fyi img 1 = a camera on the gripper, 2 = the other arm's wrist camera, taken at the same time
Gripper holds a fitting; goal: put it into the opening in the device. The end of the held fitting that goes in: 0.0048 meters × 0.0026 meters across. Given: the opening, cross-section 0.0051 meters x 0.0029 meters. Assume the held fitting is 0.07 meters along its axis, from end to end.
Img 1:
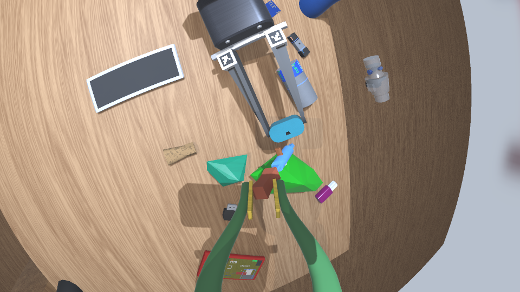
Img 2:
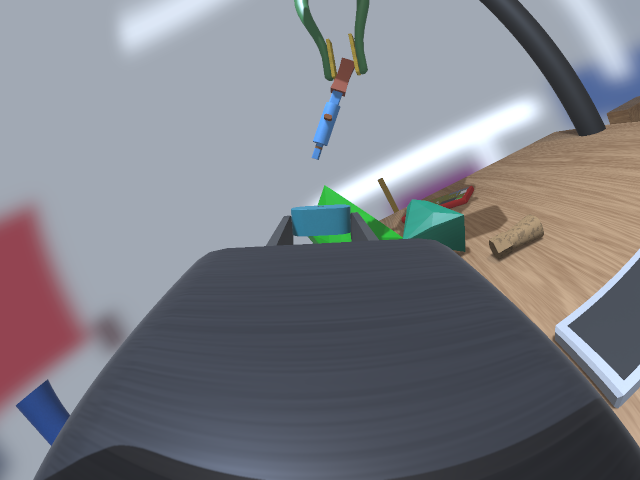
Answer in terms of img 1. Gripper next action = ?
Tilt the fitting's tail end 20° right and 5° toward the camera, pivoting on its tip. Shift the fitting 2.5 mm left and 1.5 mm toward the camera. Then guide it straight in.
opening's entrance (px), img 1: (287, 133)
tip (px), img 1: (291, 144)
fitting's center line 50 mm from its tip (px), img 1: (270, 176)
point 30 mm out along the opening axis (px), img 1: (288, 143)
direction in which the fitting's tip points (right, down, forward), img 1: [0.41, -0.44, 0.79]
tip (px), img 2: (314, 158)
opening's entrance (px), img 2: (320, 206)
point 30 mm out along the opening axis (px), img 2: (318, 158)
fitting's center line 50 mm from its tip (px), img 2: (339, 87)
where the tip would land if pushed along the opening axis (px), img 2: (317, 206)
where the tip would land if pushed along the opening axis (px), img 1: (290, 134)
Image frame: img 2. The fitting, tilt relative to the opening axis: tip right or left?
left
